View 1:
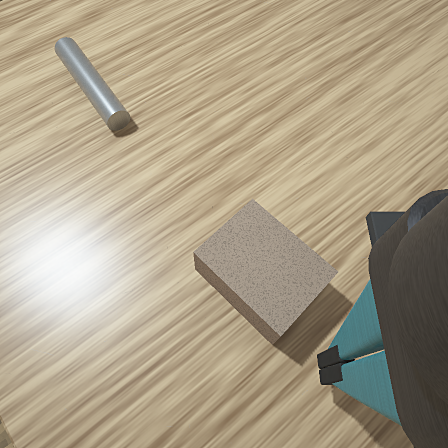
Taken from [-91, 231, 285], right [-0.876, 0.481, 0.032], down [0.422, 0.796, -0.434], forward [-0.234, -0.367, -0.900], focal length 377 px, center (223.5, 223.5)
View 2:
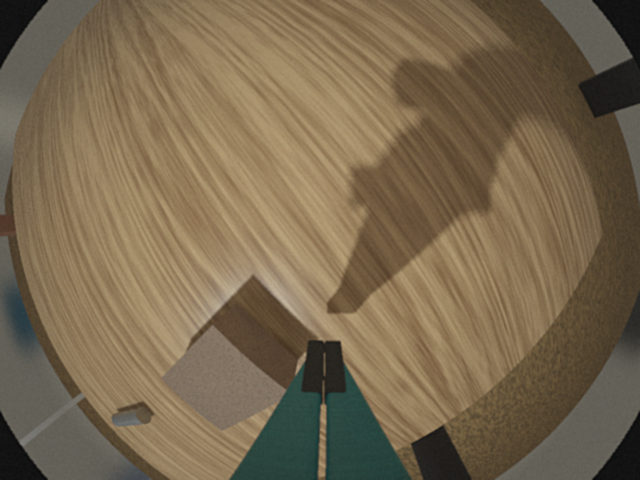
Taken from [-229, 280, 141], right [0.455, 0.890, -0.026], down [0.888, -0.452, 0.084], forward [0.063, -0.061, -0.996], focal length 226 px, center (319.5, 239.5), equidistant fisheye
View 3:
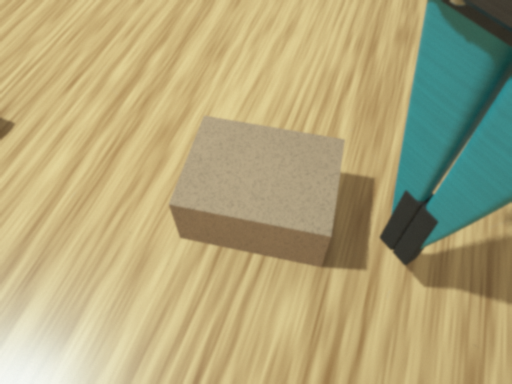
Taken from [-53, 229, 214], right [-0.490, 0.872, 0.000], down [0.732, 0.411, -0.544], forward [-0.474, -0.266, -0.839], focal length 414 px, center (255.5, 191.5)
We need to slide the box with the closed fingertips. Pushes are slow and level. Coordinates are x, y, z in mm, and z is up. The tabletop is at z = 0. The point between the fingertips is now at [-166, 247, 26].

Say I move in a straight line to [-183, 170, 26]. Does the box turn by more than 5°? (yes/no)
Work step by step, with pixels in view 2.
The push goes from [324, 346] to [210, 360].
In view 2, it goes mostly left.
The center of mass is at [226, 373]. Projected to the push's height, it's at [222, 379].
The push's line passes above the center of mass.
Pushing left, above the center of mass, turns it counterclockwise.
Answer: yes

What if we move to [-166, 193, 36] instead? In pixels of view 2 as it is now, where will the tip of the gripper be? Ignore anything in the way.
[244, 381]

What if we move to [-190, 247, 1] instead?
[307, 298]
